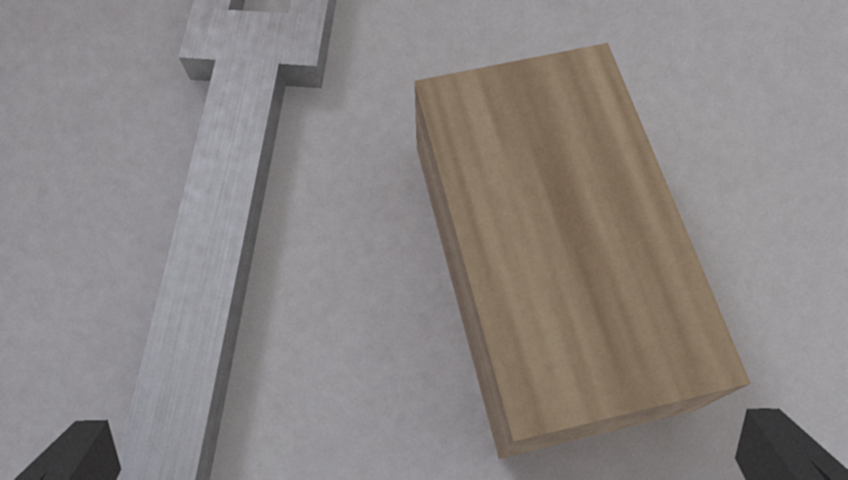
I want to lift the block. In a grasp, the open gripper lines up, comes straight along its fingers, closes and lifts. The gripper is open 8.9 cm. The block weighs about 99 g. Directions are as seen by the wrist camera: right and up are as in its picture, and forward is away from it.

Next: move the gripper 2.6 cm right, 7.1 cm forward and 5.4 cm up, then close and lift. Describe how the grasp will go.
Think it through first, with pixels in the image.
Open fingertips: (348, 138) and (713, 132)
Their height above the table: 3.7 cm
Way in: clear.
The fingers overlap it by 0.1 cm from their tips.
They meet a corner or a slope.
That's too steep for friction to hold.
Answer: It slips out as the fingers close.
